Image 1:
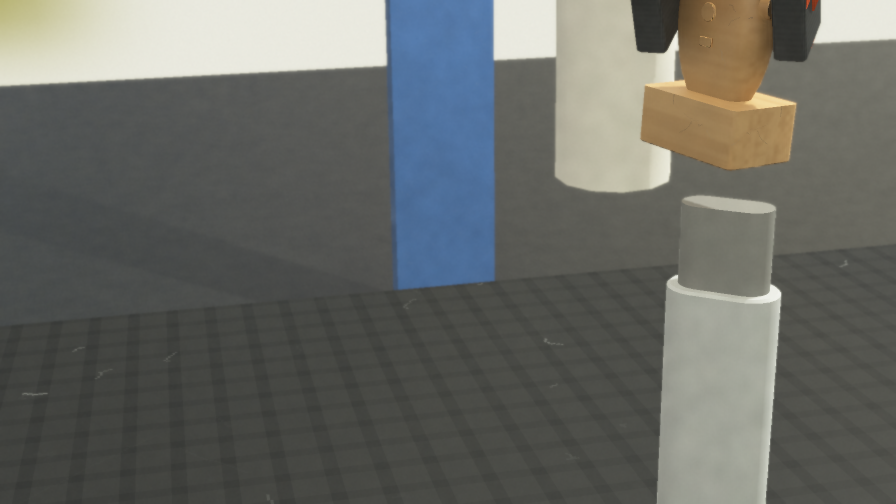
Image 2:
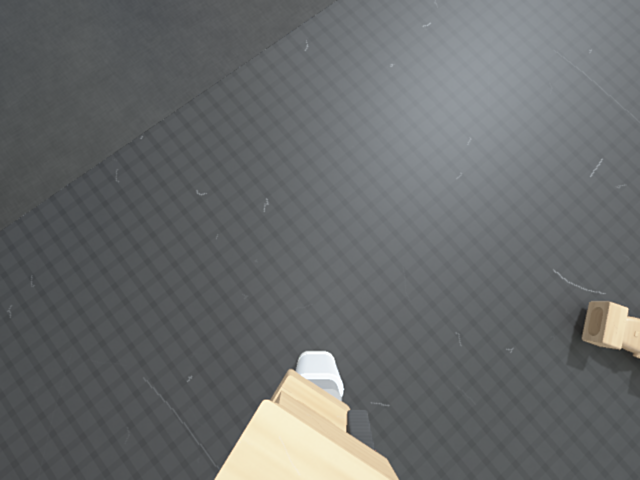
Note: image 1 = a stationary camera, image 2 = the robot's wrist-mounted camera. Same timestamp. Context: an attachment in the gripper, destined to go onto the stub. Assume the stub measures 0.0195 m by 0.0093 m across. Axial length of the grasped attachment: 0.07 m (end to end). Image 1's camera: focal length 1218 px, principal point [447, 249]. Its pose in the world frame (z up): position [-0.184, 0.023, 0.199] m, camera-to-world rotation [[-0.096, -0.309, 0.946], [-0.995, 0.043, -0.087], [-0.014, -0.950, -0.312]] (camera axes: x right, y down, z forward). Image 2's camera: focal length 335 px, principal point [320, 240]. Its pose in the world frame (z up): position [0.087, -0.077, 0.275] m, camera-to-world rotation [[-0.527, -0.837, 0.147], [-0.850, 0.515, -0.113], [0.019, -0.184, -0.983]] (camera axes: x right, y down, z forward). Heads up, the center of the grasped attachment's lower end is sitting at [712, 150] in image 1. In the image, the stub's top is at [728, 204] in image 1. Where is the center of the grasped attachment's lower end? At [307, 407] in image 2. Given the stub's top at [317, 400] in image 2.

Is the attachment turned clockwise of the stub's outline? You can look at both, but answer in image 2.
Yes.
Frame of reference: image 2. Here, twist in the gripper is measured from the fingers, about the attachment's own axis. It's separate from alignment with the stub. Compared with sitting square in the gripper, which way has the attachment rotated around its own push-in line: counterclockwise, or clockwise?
It has rotated clockwise, by 32 degrees.
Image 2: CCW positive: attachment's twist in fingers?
-32°
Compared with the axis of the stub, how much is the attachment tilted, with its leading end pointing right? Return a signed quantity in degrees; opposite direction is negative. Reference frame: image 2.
-3
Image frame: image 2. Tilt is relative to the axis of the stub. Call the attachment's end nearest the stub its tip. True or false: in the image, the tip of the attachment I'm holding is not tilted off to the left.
False
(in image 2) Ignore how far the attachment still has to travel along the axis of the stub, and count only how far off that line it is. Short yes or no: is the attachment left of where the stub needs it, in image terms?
Yes
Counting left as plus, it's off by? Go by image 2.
4.0 mm
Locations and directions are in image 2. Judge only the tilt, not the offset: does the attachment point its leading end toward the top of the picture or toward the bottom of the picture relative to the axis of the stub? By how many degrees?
0°
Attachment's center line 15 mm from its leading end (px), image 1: [720, 78]
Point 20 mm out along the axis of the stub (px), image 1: [733, 109]
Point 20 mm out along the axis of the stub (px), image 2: [318, 417]
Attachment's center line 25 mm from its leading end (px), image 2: [310, 433]
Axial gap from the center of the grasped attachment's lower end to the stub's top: 11.0 mm
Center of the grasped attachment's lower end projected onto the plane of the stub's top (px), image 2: [308, 399]
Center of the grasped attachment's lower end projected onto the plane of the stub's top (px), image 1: [709, 201]
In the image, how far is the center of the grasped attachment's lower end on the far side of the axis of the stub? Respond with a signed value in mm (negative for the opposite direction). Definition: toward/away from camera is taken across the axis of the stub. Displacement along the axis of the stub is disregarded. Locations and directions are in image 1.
1.3
